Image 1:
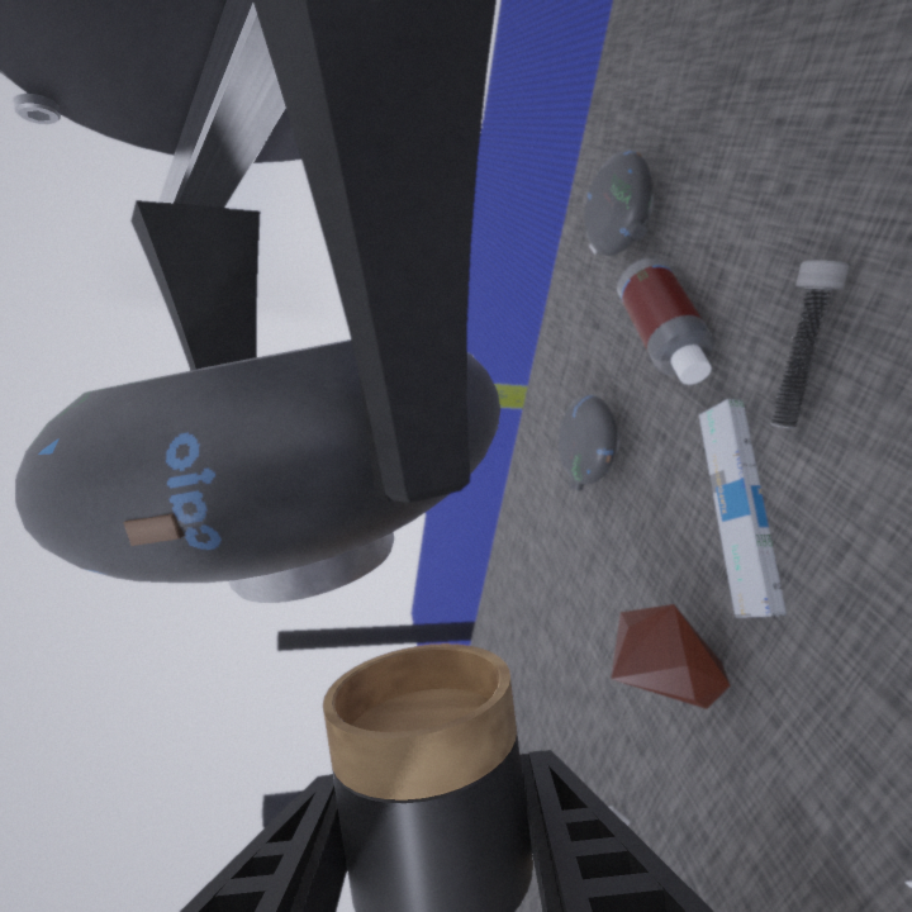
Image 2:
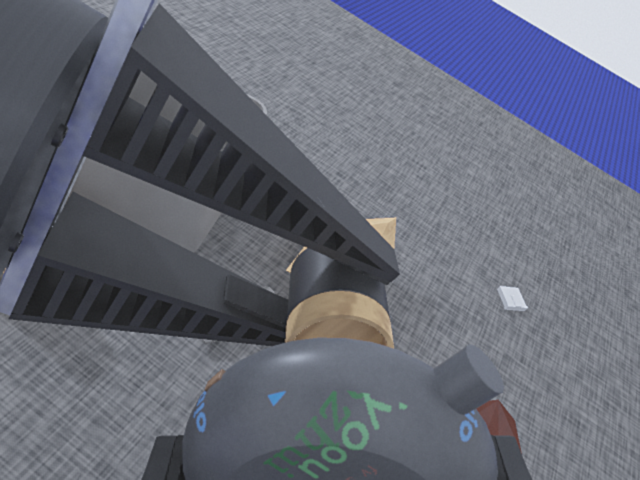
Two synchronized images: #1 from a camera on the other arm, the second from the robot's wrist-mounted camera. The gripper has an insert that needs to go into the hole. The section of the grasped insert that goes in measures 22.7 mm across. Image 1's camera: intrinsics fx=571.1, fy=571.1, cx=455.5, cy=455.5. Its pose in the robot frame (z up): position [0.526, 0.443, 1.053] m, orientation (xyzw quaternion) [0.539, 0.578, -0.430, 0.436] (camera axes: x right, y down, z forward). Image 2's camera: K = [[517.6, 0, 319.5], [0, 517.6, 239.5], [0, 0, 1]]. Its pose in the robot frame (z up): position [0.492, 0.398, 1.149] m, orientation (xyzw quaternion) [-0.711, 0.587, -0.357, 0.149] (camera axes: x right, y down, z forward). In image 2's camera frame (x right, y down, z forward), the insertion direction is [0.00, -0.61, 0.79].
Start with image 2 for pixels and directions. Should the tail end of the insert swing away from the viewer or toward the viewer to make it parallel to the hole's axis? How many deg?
Away, 8 degrees

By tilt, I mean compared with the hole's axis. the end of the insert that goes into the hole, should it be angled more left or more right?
left

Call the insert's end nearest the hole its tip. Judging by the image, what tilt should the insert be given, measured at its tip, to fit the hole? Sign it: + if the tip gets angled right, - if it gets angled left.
-5°

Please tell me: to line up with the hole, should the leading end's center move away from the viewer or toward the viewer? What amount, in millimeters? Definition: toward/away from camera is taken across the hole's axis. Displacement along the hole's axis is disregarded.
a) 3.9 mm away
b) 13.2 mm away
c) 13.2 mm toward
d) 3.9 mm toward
b

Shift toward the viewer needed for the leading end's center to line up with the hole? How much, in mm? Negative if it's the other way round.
-13.2

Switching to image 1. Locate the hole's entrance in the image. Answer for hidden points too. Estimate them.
[417, 683]

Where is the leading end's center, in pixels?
[316, 563]

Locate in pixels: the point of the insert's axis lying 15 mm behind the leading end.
[288, 460]

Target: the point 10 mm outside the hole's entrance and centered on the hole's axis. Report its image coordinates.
[408, 621]

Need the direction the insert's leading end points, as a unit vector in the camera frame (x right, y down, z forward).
[0.19, 0.95, 0.24]

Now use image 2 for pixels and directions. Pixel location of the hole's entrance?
[339, 352]

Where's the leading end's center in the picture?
[341, 395]

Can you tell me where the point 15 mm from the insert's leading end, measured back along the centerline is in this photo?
[337, 454]

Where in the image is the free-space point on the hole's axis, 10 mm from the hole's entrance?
[340, 384]

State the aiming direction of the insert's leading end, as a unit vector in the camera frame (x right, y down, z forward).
[0.09, -0.49, 0.86]

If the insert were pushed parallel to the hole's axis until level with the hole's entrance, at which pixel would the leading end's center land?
[338, 318]

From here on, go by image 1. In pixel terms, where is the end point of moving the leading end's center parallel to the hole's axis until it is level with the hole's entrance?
[339, 718]
